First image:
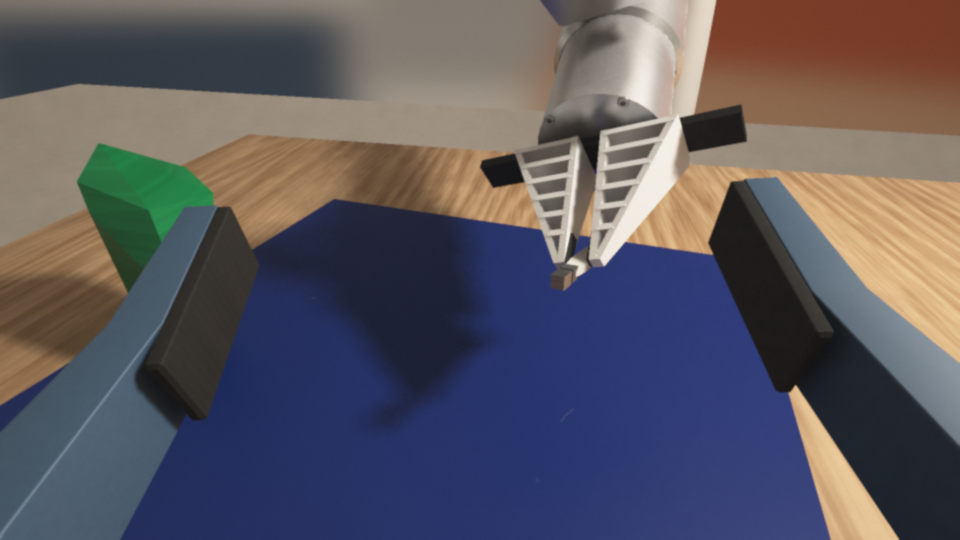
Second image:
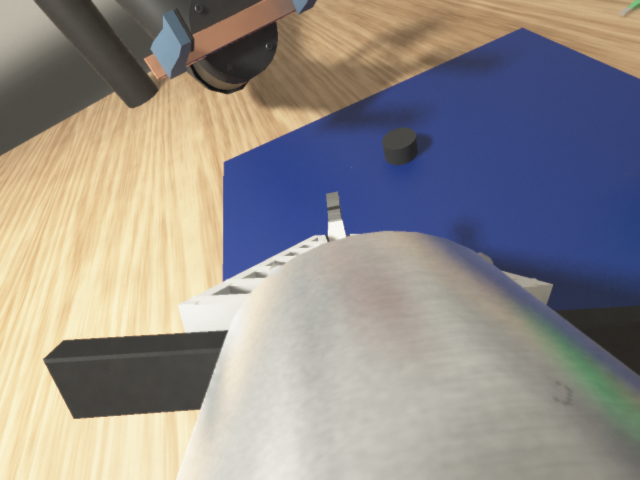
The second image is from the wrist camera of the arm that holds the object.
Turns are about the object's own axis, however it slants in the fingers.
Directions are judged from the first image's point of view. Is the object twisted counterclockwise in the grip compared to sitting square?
No
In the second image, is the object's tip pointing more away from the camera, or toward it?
Away
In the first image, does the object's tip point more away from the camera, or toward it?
Toward
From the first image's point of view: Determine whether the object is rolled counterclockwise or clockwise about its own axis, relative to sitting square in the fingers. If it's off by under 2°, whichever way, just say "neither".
Clockwise
